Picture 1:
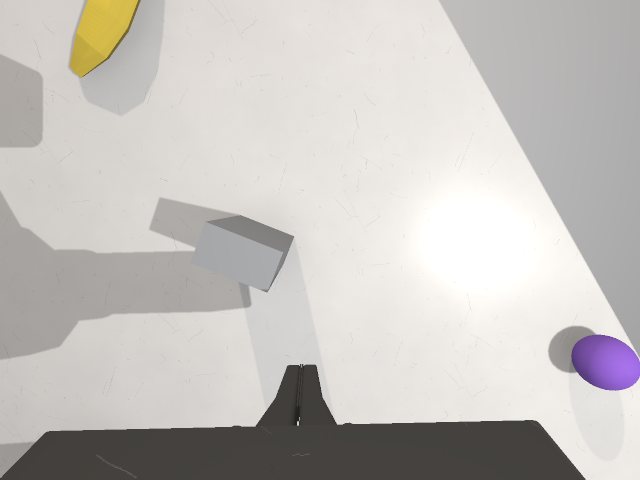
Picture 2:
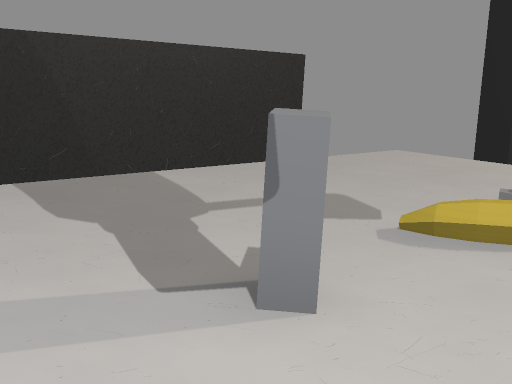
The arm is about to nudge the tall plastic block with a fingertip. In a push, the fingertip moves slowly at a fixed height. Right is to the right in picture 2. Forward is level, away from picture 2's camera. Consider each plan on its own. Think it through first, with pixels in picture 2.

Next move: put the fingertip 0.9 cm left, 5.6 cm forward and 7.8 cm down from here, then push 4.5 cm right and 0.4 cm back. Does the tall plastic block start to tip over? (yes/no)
Center of mass: (294, 205)
Path: (208, 176) to (307, 183)
The push is 5.3 cm up, and the edge of the base is 1.3 cm past the center of mass.
Tipping takes table friction over about 0.2, and most tables have more.
Answer: yes

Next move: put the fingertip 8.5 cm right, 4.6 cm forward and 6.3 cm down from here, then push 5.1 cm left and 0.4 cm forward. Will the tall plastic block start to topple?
Center of mass: (294, 205)
Path: (420, 158) to (305, 150)
The push is 6.8 cm up, and the edge of the base is 1.3 cm past the center of mass.
Tipping takes table friction over about 0.2, and most tables have more.
Answer: Yes.
